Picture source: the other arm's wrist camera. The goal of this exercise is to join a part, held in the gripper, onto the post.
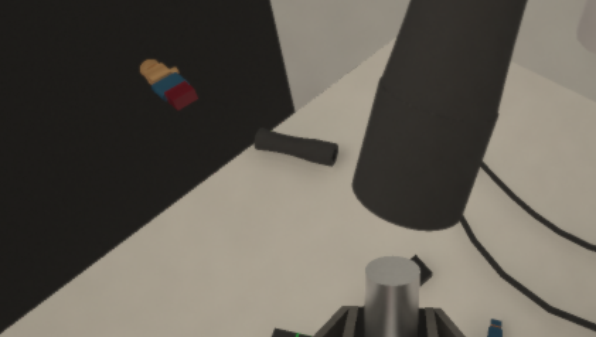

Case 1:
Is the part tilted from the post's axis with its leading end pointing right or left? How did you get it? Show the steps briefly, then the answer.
Leading end at (407, 196)
30 mm back along its center line: (464, 13)
If it were straight, that would be at (414, 3)
The difference has a component of 49.3 px right
At about 7.01 px/mm, that's 49.3 / 7.01 = 7.0 mm
Its back end leans asin(7.0 / 30) = 13° that way, so its leading end points left
Answer: left

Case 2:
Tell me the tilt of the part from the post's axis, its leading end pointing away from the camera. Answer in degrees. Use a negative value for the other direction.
+8

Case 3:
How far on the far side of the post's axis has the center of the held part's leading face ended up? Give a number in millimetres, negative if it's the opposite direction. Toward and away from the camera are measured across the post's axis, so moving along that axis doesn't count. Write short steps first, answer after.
Leading end at (407, 196), post at (392, 270)
Gap along the axis ≈ 15.1 mm
Pushed straight on, it lands at (404, 282)
Its miss has a component of 12.4 px closer to the camera
Scale that way ≈ 3.28 px/mm
Offset = 12.4 / 3.28 = 3.8 mm
Answer: -3.8

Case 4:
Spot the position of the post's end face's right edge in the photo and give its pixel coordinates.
(420, 270)

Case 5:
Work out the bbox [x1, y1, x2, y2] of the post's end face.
[365, 255, 420, 285]

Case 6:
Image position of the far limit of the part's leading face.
(409, 171)

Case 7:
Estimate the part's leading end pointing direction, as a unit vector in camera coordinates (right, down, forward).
[-0.26, 0.91, 0.32]

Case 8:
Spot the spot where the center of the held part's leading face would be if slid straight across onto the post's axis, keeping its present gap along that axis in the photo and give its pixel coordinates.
(395, 187)

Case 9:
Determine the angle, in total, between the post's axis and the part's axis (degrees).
16 degrees
